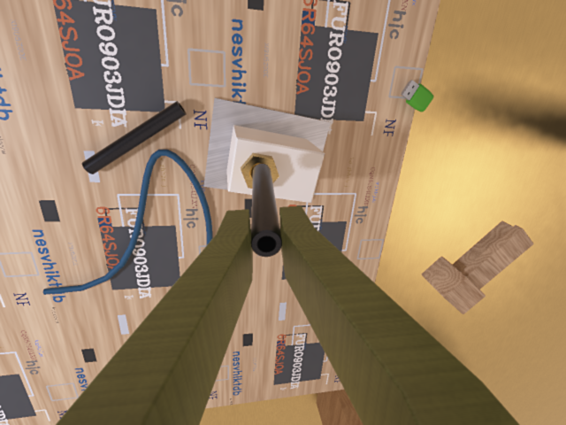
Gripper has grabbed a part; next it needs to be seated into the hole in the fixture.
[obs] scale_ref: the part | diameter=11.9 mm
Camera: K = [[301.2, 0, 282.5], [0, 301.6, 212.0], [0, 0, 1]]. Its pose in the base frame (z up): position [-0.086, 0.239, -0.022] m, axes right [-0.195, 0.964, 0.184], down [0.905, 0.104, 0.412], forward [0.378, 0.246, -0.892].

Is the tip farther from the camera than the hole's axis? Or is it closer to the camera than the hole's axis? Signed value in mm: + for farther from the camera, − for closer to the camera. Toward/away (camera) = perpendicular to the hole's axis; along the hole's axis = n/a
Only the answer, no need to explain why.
-4.5

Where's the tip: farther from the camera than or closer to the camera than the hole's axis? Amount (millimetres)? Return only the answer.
Closer, 4.5 mm

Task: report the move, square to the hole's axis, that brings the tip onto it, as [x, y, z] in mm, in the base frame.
[4.5, 1.3, 0.0]

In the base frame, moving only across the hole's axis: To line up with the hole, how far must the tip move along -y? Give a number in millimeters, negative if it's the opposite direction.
-1.3

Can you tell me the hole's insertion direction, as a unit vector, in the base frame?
[0.00, 0.00, -1.00]

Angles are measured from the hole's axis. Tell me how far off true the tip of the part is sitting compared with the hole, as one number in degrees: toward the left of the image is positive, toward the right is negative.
-6°

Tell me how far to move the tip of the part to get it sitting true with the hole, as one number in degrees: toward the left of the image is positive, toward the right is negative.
6°

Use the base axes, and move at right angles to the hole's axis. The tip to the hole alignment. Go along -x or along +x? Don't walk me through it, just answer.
+x

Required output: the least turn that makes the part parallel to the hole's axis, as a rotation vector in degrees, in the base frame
[-6, -1, 0]

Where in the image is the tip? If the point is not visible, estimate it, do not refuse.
x=261, y=172

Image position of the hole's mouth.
x=260, y=173

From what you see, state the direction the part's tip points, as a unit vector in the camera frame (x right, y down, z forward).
[-0.08, -0.42, 0.90]

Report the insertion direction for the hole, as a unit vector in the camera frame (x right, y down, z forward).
[-0.18, -0.41, 0.89]

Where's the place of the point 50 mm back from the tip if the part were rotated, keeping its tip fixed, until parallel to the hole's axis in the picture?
x=274, y=202

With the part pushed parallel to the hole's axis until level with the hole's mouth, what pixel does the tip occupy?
x=259, y=167

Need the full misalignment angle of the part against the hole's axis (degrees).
6 deg
